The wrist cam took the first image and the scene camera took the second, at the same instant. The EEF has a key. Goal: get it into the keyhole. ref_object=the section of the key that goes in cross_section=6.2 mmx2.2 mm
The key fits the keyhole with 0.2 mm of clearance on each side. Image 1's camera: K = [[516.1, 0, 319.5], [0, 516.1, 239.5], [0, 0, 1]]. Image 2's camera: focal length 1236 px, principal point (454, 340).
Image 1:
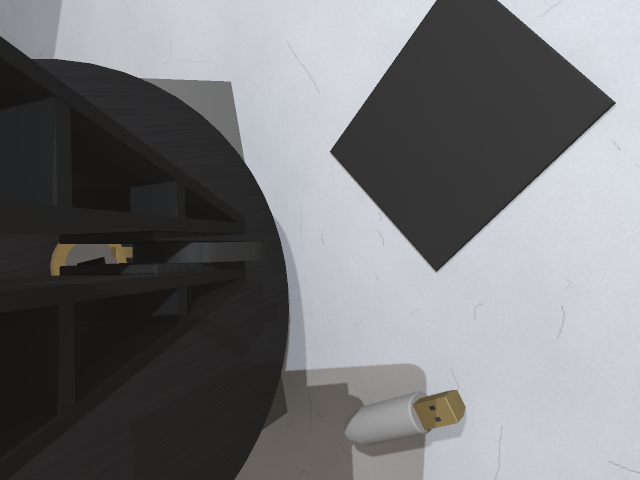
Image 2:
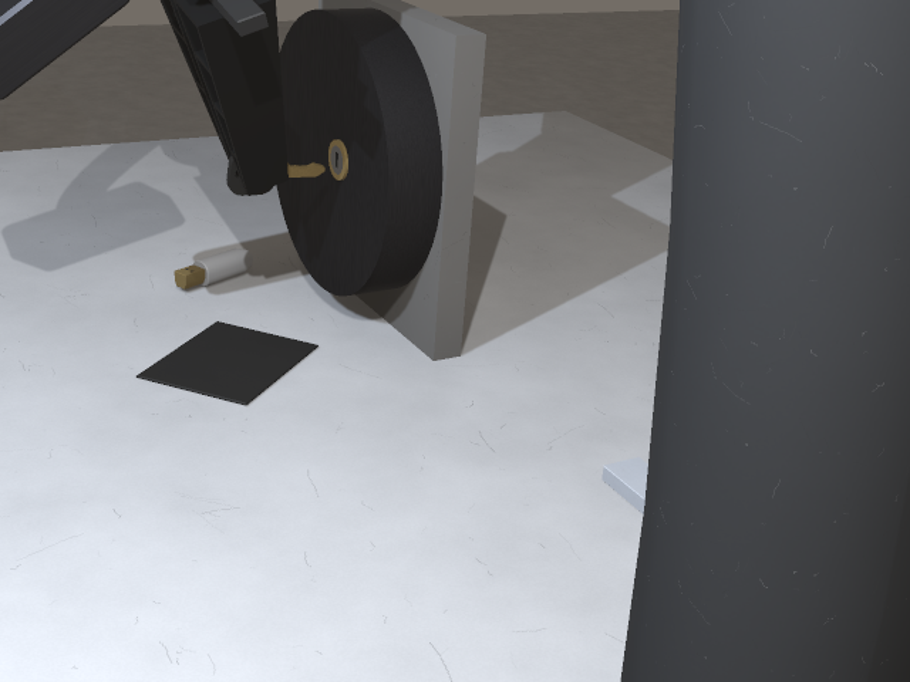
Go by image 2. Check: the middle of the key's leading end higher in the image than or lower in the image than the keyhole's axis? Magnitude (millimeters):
Lower, 2.9 mm

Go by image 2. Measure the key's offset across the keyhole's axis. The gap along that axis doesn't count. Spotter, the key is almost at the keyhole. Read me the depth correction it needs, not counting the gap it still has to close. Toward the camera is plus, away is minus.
-1.7 mm

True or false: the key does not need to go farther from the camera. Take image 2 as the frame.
False

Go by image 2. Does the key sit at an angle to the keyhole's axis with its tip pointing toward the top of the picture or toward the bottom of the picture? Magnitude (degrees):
Down, 3°

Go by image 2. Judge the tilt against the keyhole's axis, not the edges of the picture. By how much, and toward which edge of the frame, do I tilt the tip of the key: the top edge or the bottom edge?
3° toward the top edge

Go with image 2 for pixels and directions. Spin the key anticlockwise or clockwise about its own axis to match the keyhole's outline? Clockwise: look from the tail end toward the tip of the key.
Anticlockwise

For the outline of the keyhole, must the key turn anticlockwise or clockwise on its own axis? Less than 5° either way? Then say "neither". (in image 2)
Anticlockwise
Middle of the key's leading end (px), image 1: (115, 252)
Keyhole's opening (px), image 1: (92, 265)
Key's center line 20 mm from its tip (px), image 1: (165, 251)
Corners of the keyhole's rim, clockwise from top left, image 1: (76, 263), (104, 256), (106, 267), (79, 274)
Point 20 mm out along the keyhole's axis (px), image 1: (141, 266)
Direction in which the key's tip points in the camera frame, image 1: [-0.75, 0.02, 0.66]
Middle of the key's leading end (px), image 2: (323, 168)
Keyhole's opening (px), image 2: (336, 160)
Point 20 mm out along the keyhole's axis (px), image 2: (292, 164)
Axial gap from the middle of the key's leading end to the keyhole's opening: 7.1 mm
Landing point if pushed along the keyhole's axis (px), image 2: (339, 166)
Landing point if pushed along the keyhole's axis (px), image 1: (99, 252)

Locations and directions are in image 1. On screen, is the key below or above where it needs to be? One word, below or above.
above

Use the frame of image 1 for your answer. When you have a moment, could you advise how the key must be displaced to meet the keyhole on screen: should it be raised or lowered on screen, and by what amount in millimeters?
Lowered, 3.0 mm
